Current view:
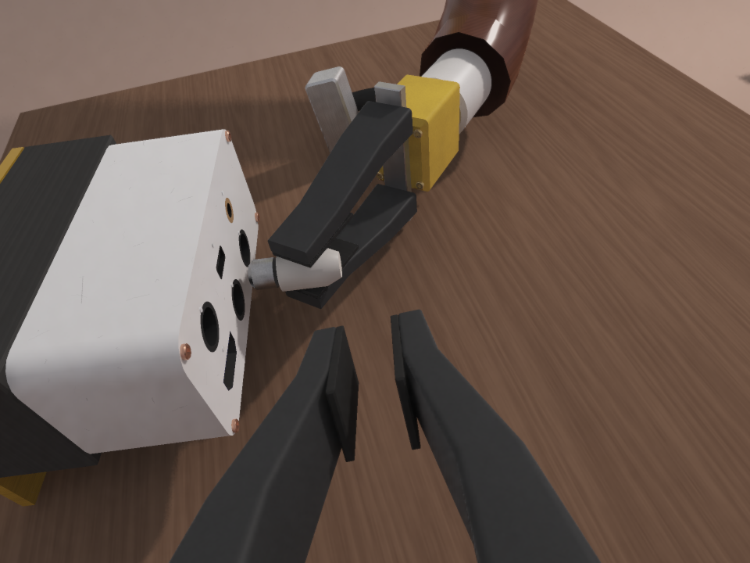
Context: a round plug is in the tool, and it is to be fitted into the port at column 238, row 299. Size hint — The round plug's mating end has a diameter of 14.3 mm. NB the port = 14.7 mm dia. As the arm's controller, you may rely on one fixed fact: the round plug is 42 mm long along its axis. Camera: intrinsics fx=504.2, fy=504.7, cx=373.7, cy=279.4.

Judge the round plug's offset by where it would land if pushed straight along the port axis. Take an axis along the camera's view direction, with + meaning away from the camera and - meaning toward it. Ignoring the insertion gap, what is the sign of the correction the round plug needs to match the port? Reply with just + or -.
-
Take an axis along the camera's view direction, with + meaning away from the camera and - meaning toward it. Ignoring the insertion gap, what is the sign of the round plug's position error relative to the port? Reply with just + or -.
+
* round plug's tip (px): (251, 275)
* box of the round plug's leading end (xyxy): [247, 264, 254, 285]
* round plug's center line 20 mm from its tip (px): (293, 270)
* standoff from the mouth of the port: 5.7 mm
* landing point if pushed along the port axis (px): (239, 276)
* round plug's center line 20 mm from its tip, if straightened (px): (293, 269)
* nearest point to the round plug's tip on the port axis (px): (250, 298)
